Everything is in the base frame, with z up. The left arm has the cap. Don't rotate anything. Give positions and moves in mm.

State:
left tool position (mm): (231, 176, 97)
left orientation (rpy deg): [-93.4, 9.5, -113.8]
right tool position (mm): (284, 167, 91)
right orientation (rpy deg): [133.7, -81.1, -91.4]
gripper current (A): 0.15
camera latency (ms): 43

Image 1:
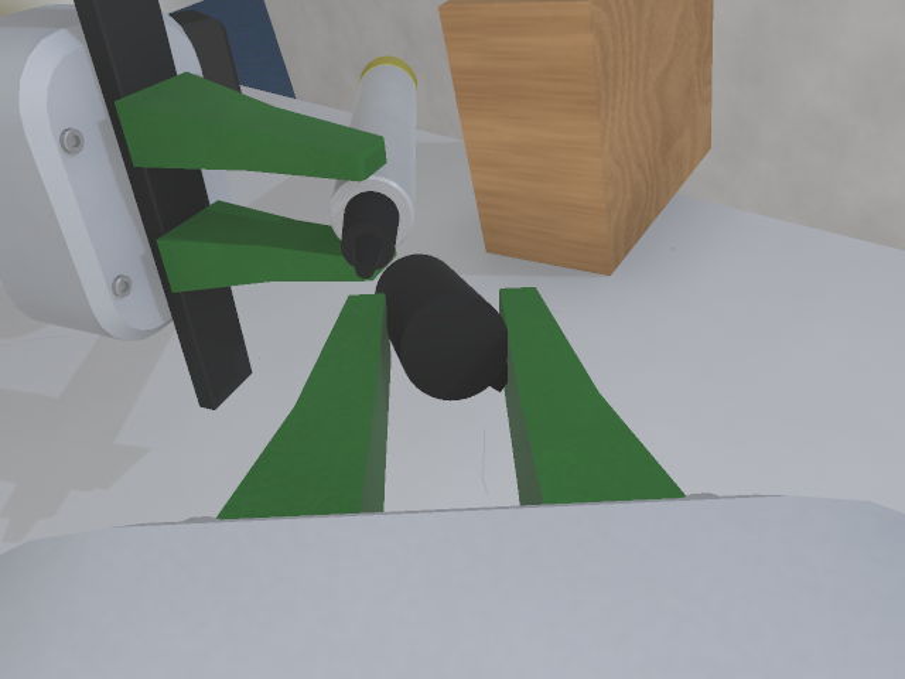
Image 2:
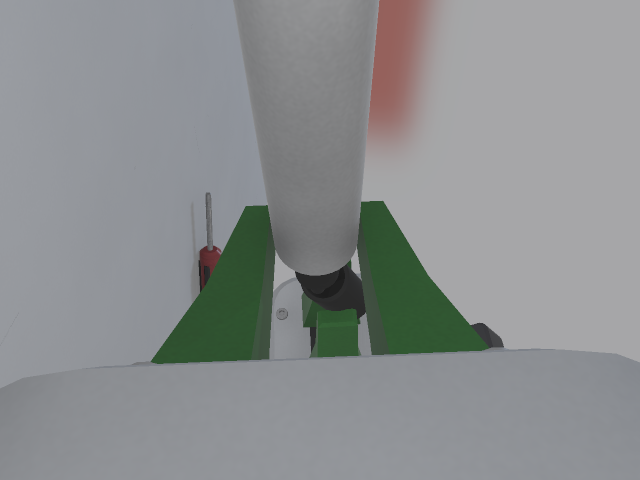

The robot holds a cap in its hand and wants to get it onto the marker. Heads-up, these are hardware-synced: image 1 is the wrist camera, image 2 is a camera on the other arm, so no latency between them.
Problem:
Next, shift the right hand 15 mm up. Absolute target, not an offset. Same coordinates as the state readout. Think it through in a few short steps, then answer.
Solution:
Now at (284, 167, 91)
Move by (0, 0, 15)
x: 284 + 0 = 284
y: 167 + 0 = 167
z: 91 + 15 = 106
Final answer: (284, 167, 106)

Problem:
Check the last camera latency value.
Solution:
43 ms
